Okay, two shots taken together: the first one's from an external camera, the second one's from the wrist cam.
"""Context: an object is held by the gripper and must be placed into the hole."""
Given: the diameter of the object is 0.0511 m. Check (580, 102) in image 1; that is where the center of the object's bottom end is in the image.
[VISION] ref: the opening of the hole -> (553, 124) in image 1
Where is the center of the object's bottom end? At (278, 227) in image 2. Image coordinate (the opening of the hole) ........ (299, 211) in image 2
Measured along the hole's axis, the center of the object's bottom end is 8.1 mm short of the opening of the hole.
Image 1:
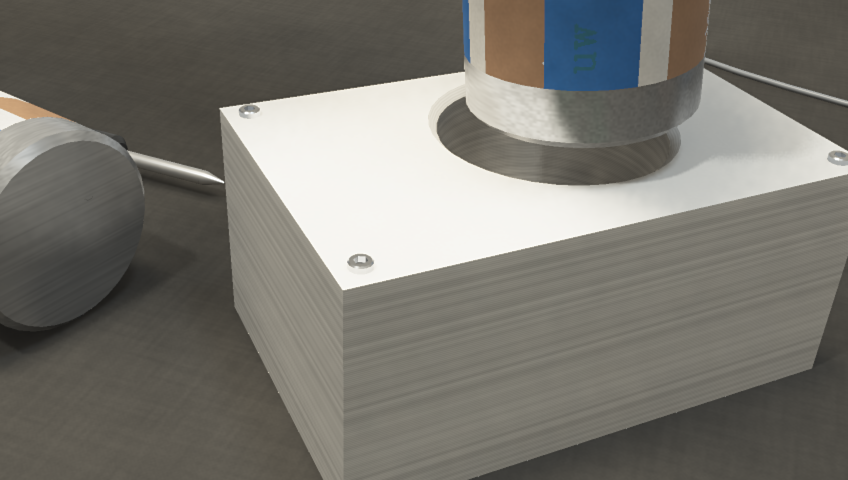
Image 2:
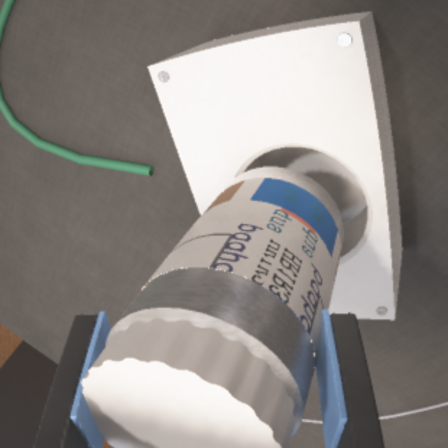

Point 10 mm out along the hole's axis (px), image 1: (558, 83)
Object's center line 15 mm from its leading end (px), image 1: (582, 37)
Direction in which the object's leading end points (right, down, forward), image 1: [0.05, 0.86, 0.51]
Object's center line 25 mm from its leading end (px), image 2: (262, 260)
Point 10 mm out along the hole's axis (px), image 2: (292, 224)
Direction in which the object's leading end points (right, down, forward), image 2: [0.29, -0.62, 0.73]
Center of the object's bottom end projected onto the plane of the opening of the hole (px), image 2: (283, 216)
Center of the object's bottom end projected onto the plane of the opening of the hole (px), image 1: (576, 135)
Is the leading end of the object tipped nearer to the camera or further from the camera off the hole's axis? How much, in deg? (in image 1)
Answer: Nearer, 1°
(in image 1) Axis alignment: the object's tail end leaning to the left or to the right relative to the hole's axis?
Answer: Left
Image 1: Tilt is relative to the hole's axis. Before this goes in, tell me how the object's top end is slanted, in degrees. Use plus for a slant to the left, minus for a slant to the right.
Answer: +5°
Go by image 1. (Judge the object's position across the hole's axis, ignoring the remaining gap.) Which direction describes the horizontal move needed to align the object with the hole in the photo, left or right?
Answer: Left
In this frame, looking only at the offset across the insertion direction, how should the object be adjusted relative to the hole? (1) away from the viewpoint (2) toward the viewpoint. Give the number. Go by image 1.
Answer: 1
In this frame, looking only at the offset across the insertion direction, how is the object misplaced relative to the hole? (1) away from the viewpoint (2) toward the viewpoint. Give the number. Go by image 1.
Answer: 2
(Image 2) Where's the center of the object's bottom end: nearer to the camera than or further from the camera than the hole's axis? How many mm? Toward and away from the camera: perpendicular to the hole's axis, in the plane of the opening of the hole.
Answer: Further, 5.5 mm
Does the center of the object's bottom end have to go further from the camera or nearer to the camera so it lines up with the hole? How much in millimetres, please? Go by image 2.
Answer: Nearer, 5.5 mm
